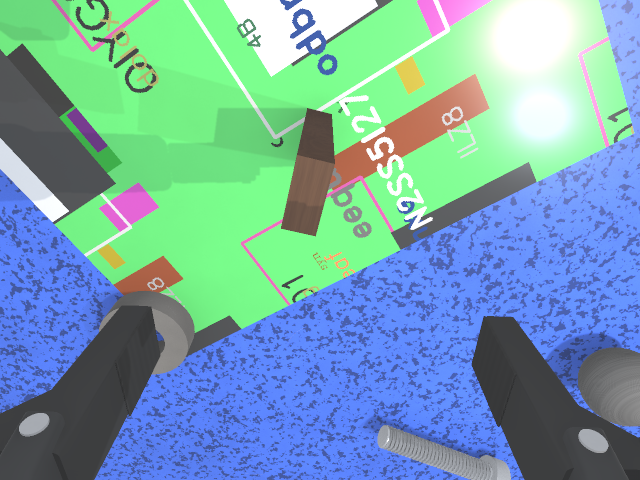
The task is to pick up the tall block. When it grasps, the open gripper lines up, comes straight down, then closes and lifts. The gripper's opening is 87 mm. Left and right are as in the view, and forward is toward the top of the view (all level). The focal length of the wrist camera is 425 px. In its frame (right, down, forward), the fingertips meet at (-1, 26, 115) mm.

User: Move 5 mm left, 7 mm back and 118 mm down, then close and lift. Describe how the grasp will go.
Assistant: It's held firmly, and lifts cleanly.

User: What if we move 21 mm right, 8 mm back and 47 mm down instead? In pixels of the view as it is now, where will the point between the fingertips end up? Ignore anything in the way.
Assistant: (375, 270)

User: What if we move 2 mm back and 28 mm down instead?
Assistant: (318, 287)

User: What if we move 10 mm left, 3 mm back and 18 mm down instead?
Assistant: (285, 305)
